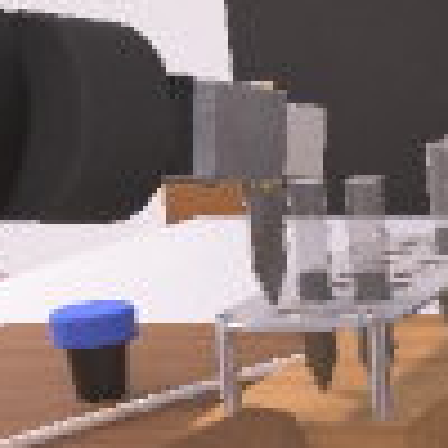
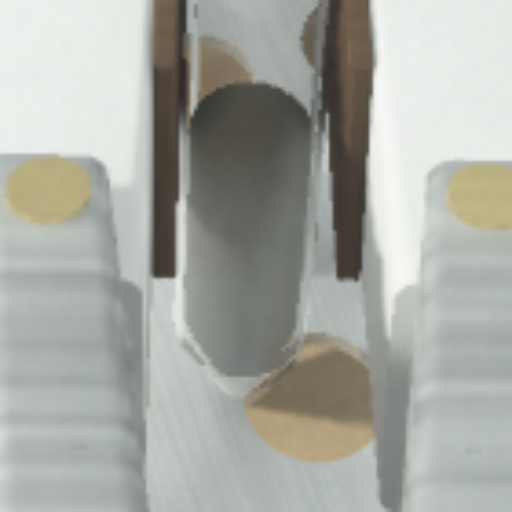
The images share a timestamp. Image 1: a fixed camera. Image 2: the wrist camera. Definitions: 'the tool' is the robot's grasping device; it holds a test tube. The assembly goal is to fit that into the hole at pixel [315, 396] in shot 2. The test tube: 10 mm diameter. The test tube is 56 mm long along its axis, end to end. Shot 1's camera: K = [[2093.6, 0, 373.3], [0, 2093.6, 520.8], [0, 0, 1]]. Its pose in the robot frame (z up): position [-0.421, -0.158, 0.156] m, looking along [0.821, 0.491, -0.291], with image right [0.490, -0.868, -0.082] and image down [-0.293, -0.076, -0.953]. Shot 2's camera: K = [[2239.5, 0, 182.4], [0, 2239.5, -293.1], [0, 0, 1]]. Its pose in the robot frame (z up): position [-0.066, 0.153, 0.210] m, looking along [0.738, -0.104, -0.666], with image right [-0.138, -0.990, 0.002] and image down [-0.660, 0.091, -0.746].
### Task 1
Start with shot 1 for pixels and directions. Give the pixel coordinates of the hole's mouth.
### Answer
(292,311)

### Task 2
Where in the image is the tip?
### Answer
(273,304)

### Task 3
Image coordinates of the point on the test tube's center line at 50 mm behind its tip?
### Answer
(256,109)

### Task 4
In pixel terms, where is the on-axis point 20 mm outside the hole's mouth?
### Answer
(284,234)

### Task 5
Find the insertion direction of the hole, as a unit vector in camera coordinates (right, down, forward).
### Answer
[0.08, 0.95, 0.29]

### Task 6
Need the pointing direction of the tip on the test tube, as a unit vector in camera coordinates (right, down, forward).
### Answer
[0.07, 0.95, 0.30]

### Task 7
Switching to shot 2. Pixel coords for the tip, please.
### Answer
(237,383)

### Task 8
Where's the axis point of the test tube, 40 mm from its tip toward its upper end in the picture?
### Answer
(255,53)

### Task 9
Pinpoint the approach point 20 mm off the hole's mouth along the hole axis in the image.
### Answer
(326,246)

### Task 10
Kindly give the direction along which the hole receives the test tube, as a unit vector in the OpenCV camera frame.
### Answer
[0.00, 0.75, 0.67]

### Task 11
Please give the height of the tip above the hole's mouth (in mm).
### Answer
1.6 mm

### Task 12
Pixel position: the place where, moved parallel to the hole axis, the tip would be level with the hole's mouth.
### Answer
(236,394)

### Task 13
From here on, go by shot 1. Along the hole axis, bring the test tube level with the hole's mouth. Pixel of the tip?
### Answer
(274,310)

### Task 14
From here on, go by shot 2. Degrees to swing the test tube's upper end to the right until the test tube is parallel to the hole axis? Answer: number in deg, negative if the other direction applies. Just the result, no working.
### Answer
-1

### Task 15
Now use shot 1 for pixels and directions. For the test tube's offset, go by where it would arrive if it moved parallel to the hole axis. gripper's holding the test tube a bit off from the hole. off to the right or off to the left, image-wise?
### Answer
to the left

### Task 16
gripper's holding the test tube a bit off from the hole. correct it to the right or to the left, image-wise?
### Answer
to the right
